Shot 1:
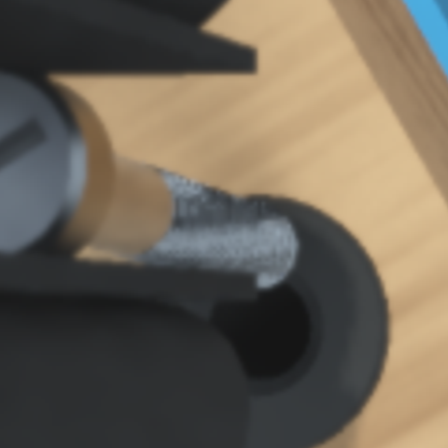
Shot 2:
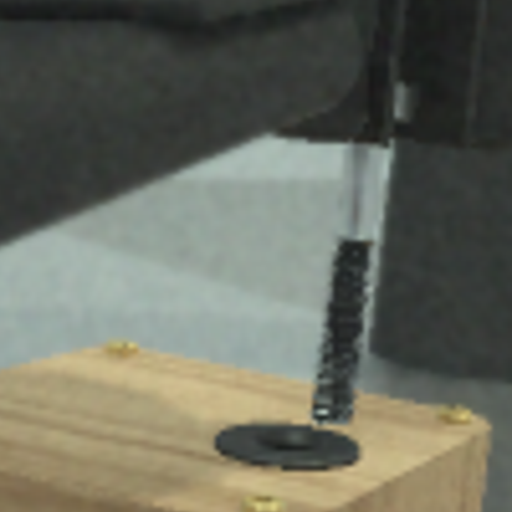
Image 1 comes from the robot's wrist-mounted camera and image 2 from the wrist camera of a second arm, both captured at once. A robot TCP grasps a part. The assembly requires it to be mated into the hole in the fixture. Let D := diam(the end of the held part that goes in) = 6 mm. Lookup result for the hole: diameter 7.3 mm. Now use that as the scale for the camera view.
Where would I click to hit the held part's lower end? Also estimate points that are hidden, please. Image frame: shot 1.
[257, 247]
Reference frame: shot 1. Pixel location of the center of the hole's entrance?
[255, 327]
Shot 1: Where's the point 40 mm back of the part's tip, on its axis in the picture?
[15, 174]
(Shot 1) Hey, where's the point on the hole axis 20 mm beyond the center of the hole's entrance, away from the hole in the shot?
[175, 325]
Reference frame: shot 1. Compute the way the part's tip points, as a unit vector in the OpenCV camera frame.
[0.20, 0.03, 0.98]
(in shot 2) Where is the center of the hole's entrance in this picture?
[289, 441]
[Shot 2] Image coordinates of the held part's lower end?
[330, 422]
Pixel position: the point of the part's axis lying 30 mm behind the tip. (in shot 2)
[361, 187]
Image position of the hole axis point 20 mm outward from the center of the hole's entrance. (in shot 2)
[308, 283]
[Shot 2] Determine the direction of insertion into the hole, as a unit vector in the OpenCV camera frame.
[-0.12, 0.99, -0.03]
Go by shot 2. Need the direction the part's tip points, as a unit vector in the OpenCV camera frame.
[-0.11, 0.98, -0.14]
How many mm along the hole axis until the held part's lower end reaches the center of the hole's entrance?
2.1 mm
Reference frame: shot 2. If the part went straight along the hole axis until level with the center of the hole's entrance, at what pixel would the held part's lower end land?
[328, 439]
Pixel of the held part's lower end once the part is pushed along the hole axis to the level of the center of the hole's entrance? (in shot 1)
[264, 248]
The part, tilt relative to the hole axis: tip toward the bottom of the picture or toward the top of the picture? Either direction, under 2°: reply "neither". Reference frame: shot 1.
Down
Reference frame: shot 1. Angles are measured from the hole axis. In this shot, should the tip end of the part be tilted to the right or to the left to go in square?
It should be tilted to the left.
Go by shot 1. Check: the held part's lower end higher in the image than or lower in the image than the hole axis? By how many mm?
Higher, 5.5 mm
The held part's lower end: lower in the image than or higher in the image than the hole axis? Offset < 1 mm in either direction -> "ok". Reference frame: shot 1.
Higher
